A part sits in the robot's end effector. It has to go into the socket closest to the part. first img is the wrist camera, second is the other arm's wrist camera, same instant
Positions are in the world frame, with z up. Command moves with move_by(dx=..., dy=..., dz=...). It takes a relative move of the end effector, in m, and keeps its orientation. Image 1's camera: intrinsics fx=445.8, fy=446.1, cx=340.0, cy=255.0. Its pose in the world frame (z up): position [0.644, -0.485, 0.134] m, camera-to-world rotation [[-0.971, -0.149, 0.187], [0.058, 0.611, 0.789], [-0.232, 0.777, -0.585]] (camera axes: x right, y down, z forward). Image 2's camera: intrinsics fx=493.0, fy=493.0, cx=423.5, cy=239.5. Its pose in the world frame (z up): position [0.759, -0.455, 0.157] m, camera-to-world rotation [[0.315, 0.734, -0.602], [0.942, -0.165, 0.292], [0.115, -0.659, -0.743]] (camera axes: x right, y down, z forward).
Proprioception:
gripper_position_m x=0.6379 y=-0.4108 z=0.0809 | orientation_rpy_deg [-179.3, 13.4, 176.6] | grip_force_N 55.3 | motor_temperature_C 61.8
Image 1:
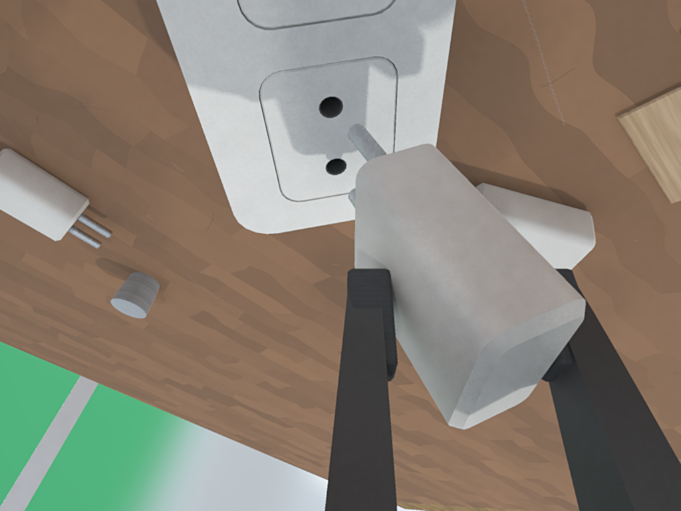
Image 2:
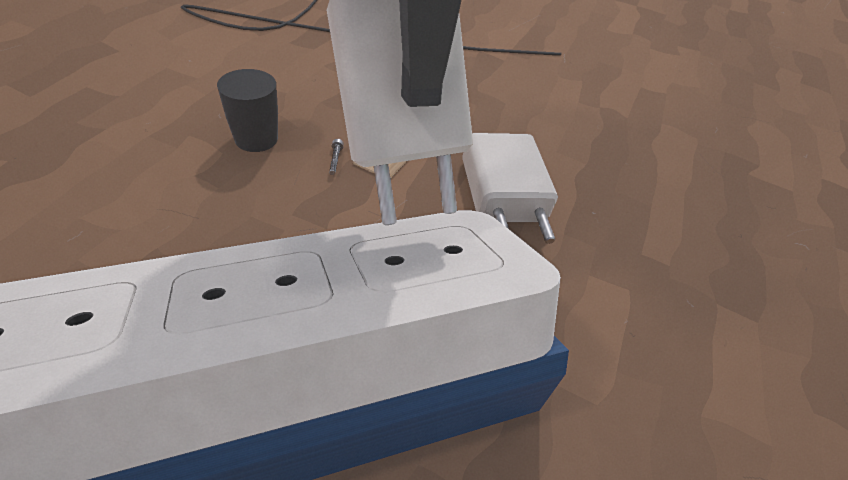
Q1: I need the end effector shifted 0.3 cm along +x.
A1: move_by(dx=0.0030, dy=0.0000, dz=0.0000)
